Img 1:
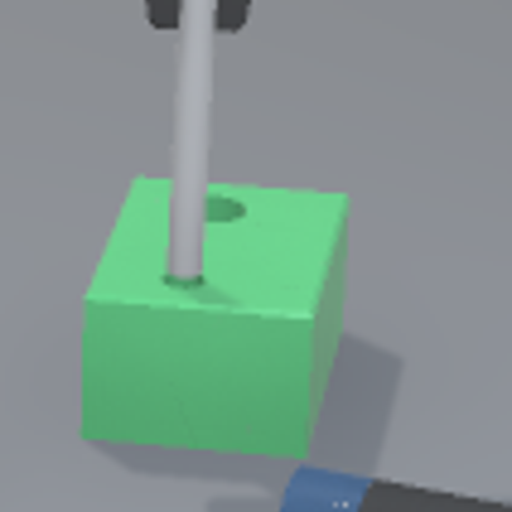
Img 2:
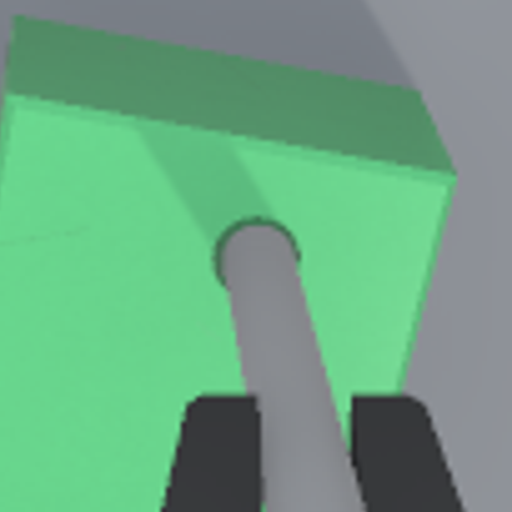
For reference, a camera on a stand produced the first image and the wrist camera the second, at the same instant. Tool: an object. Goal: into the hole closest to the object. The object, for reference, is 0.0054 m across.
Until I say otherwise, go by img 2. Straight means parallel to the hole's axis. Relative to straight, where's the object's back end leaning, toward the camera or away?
It's leaning toward the camera.

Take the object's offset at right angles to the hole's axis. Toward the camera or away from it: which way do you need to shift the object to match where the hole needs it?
Away

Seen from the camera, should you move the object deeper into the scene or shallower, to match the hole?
Deeper
